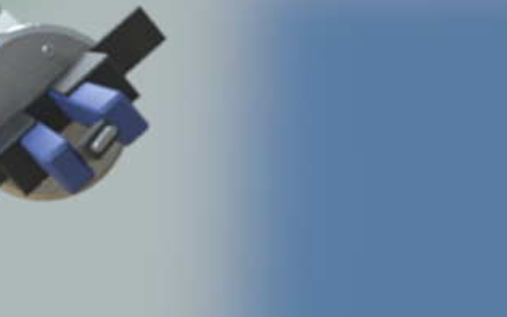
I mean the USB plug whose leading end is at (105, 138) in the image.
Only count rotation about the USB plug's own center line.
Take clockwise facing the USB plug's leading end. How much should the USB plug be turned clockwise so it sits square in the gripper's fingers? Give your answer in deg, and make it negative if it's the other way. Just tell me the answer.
9
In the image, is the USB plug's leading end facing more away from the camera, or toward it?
toward
